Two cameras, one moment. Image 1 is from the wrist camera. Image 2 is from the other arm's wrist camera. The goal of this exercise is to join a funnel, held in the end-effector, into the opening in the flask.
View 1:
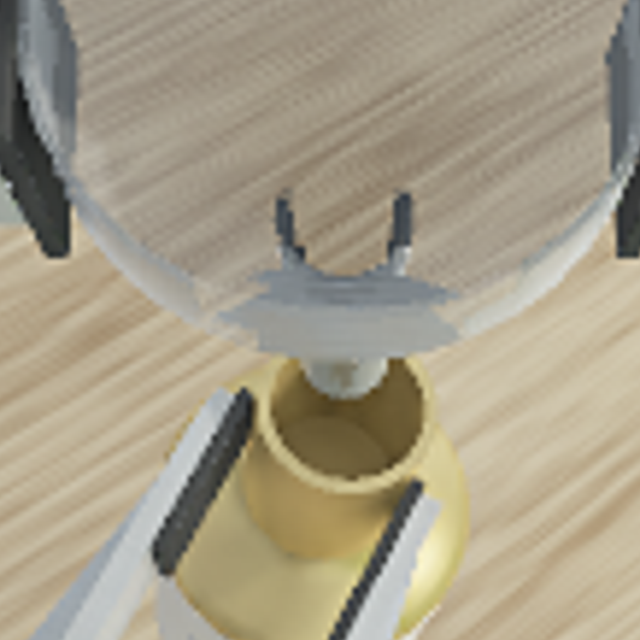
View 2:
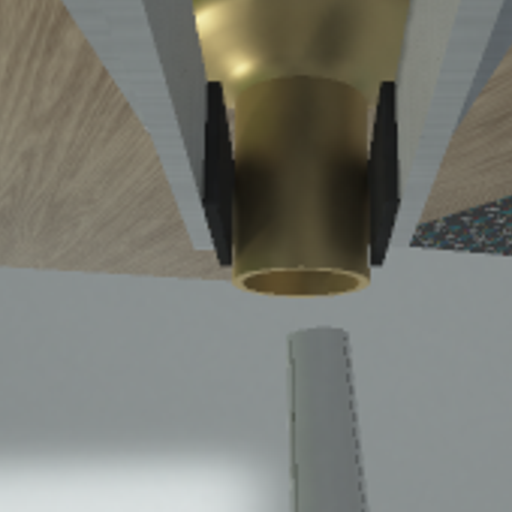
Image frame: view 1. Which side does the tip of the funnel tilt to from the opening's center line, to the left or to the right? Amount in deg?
Right, 5 deg
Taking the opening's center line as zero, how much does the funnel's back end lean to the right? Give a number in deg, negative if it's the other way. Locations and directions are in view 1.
-5
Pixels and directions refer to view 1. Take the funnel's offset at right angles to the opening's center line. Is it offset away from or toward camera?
Away
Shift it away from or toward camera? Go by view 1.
Toward
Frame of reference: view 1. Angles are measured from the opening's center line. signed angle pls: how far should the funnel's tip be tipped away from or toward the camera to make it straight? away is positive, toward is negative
-7°
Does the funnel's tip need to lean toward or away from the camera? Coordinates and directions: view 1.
It needs to lean toward the camera.
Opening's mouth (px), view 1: (348, 406)
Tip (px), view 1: (344, 356)
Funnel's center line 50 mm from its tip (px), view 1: (344, 202)
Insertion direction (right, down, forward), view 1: [-0.15, 0.37, 0.92]
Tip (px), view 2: (317, 336)
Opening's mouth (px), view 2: (301, 283)
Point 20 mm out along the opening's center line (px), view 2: (301, 396)
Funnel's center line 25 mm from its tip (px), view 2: (327, 477)
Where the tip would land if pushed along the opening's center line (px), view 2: (317, 286)
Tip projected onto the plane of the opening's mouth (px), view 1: (336, 382)
